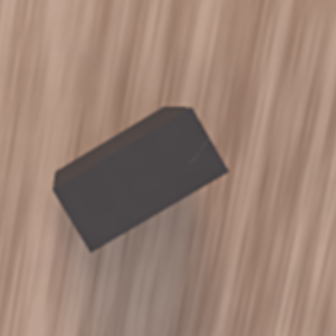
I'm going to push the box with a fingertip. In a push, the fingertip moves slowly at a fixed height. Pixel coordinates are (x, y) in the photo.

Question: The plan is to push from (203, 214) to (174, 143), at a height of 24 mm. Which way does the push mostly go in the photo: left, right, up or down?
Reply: up

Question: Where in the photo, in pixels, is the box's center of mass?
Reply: (131, 171)

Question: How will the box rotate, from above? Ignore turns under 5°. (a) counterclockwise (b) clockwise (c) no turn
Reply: a
